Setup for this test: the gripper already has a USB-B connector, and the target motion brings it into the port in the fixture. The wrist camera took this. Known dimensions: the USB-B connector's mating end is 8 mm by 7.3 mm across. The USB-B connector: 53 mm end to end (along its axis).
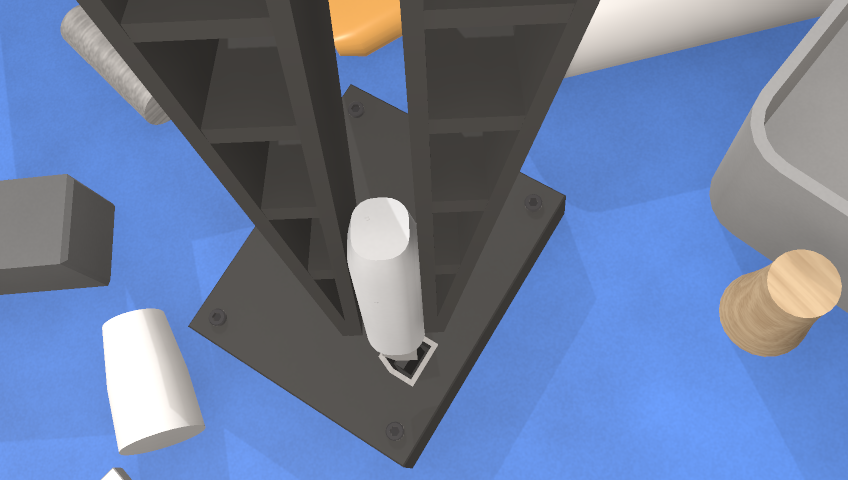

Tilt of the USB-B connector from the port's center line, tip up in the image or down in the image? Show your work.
Tip at (399, 342)
50 mm back along its center line: (381, 237)
If it were straight, that would be at (346, 290)
The difference has a component of 53.6 px up in the image
At about 6.21 px/mm, that's 53.6 / 6.21 = 8.6 mm
Its back end leans asin(8.6 / 50) = 10° that way, so its tip points down in the image
Final answer: down
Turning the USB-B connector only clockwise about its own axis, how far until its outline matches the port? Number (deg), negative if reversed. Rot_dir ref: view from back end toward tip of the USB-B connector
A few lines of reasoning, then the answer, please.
Across its tip, its midline runs from (382, 343) to (416, 342)
Matched to the port, that would run from (385, 334) to (414, 351)
So it's rolled about 35° counterclockwise
Final answer: 35
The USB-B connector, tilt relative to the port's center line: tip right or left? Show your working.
Tip at (399, 342)
50 mm back along its center line: (381, 237)
If it were straight, that would be at (346, 290)
The difference has a component of 32.2 px right
At about 6.3 px/mm, that's 32.2 / 6.3 = 5.1 mm
Its back end leans asin(5.1 / 50) = 6° that way, so its tip points left
Final answer: left
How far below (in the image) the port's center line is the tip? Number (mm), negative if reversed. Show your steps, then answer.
Tip at (399, 342), port at (406, 353)
Gap along the axis ≈ 10.4 mm
Pushed straight in, it lands at (407, 350)
Its miss has a component of 3.4 px up in the image
Scale that way ≈ 4.45 px/mm
Offset = 3.4 / 4.45 = 0.8 mm
Final answer: -0.8
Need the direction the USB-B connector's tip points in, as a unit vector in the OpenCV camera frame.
[0.03, 0.44, 0.90]
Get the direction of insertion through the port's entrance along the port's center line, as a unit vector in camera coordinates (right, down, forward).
[0.13, 0.28, 0.95]
